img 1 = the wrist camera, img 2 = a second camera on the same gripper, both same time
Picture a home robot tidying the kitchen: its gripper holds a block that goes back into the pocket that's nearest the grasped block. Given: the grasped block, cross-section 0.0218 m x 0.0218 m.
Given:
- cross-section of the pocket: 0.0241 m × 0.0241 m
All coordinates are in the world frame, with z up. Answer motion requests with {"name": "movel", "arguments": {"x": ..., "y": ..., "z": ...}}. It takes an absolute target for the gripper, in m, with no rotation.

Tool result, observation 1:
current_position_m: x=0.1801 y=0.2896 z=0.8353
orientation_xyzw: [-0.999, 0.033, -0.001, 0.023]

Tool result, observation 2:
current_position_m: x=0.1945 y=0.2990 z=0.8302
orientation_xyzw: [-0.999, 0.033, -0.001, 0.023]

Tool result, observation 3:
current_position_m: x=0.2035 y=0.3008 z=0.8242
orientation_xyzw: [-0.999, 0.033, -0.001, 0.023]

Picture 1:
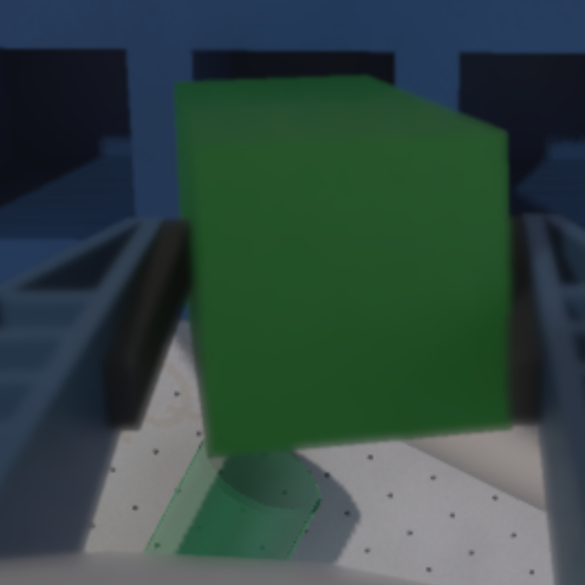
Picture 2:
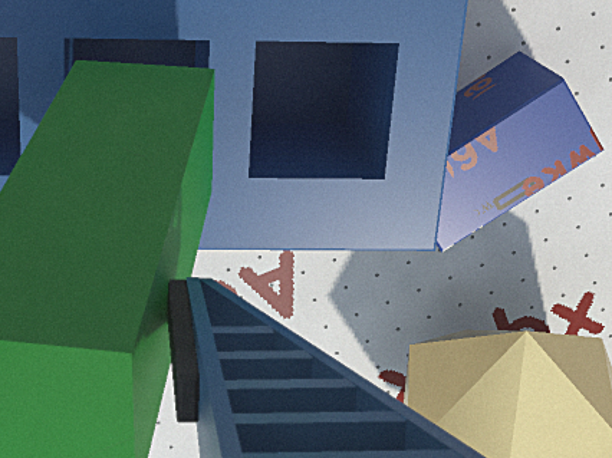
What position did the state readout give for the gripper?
x=0.2035 y=0.3008 z=0.8242
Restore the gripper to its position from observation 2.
{"name": "movel", "arguments": {"x": 0.1945, "y": 0.2990, "z": 0.8302}}
